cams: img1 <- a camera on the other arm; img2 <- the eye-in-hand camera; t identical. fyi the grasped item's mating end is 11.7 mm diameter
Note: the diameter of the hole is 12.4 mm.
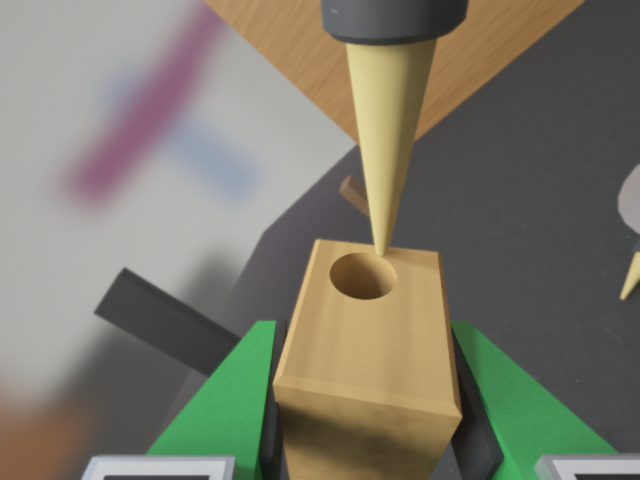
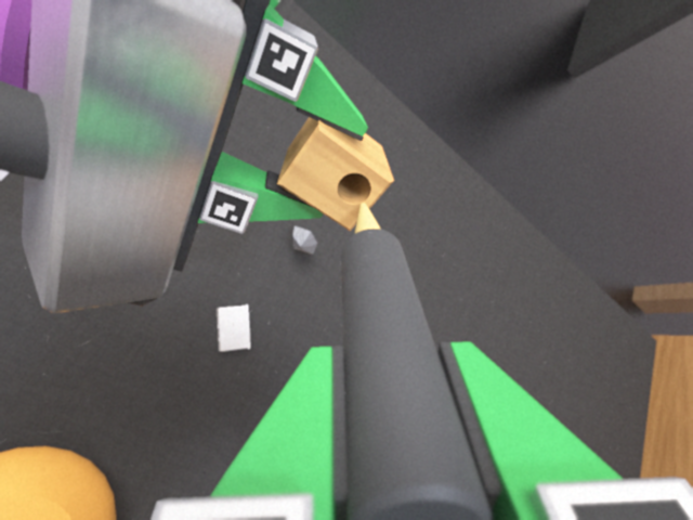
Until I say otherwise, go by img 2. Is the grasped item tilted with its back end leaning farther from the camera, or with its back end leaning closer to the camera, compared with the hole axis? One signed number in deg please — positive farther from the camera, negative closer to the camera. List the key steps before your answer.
If it were straight, the grasped item would be seen about 26° from end-on
It's seen about 21° from end-on
Its back end leans 26 - 21 = 5° closer to the camera, so its tip points farther from the camera
=> -5
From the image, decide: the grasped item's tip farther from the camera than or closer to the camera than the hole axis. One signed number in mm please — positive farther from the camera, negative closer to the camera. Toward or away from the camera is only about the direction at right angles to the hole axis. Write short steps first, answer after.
Img 2: tip at (363, 205), hole at (354, 189)
Img 1: tip at (381, 251), hole at (362, 274)
Let g be the gap along the axis, d the offset away from img 2's camera, and s the offset to the right in img 2
s ≈ 2.4 mm
In img 2 it looks 6.5 mm out along the axis: 0.4 g + 0.92 d - 0.02 s = 6.5
In img 1 it looks 4.9 mm out along the axis: 0.71 g + 0.5 d + 0.5 s = 4.9
Solving: g = 0.3 mm, d = 7.0 mm
=> 7.0
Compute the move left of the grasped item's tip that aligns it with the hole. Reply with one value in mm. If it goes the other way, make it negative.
2.4
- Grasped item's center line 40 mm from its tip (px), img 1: (391, 19)
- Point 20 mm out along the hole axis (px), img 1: (371, 179)
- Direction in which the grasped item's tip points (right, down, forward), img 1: [0.09, 0.73, 0.67]
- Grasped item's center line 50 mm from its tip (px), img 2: (375, 274)
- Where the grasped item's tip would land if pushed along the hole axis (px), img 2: (363, 205)
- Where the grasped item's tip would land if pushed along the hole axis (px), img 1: (381, 252)
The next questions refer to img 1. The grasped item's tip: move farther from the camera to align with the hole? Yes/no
No
